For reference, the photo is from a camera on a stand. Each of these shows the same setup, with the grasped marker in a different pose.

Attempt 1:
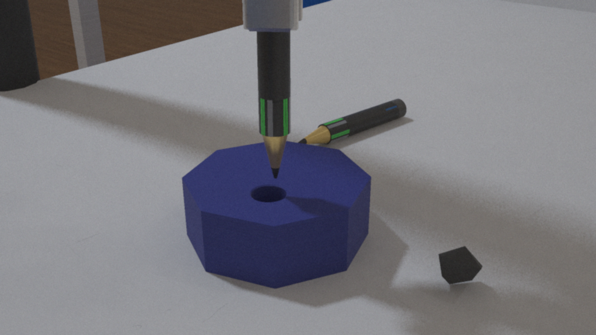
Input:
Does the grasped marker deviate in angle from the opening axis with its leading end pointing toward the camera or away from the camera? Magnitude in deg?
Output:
Toward, 2°

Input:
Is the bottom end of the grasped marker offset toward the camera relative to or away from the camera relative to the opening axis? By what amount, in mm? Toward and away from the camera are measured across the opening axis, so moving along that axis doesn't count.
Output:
Toward, 0.5 mm

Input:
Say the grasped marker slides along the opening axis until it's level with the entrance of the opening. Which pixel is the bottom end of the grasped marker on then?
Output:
(275, 193)

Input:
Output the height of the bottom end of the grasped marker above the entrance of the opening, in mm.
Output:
8.0 mm

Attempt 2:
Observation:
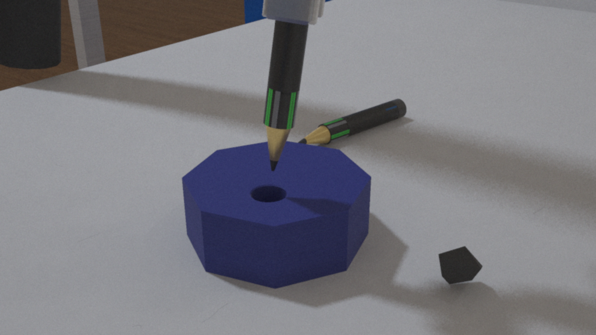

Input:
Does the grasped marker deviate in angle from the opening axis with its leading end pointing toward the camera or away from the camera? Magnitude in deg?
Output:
Toward, 3°

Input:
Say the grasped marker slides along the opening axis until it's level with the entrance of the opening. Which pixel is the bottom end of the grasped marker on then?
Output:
(273, 193)

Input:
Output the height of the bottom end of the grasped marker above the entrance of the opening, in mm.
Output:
11.6 mm

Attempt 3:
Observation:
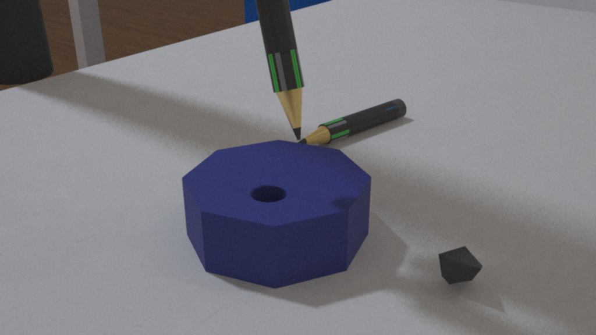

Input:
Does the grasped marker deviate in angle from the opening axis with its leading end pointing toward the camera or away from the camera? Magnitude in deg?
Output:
Toward, 17°

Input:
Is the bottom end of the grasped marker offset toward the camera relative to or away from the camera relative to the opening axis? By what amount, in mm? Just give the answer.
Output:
Away, 1.1 mm

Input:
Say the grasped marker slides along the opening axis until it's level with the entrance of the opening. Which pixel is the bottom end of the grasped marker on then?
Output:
(299, 191)

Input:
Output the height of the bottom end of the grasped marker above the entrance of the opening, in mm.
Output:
26.3 mm

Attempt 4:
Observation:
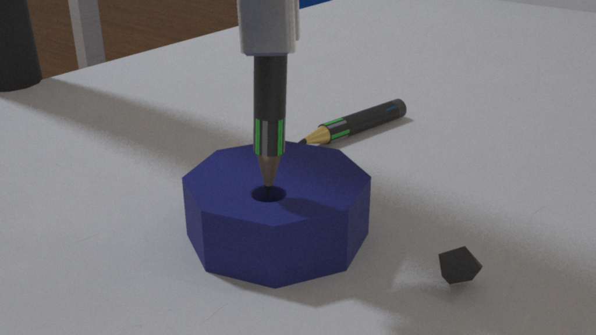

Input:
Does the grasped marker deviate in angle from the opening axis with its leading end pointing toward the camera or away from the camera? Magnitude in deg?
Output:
0°

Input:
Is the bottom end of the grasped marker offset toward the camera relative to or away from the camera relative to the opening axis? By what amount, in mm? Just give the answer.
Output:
Toward, 2.2 mm

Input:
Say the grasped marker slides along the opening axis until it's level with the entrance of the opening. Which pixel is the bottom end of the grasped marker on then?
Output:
(268, 195)

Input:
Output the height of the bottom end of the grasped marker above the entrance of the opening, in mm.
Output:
0.2 mm
